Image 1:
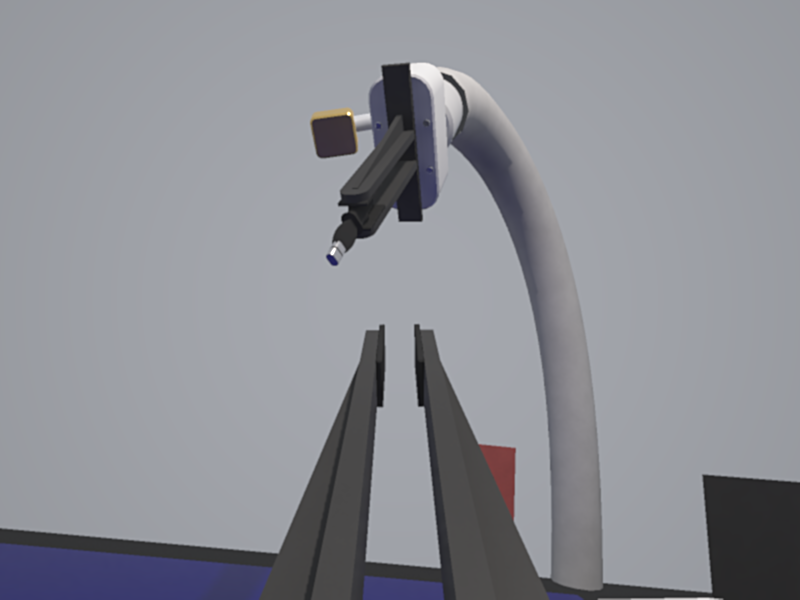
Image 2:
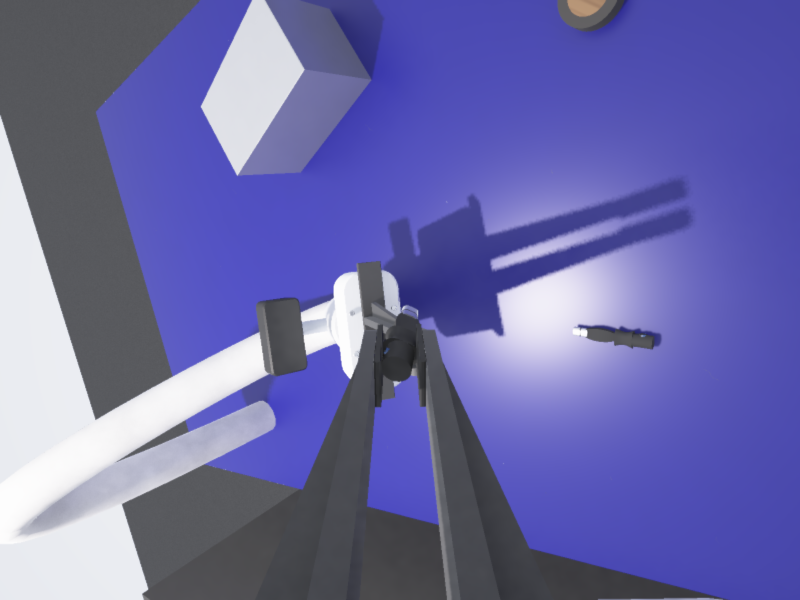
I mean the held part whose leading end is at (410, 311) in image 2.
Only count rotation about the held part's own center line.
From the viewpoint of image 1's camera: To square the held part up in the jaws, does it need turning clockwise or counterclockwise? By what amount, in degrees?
clockwise, 23°
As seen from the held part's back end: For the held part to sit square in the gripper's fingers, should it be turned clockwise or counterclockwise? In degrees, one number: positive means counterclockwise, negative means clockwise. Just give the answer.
23
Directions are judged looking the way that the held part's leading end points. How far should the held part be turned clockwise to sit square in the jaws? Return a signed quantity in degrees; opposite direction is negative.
-23
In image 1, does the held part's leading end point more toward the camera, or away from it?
toward
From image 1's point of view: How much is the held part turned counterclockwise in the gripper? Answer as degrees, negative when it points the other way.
23
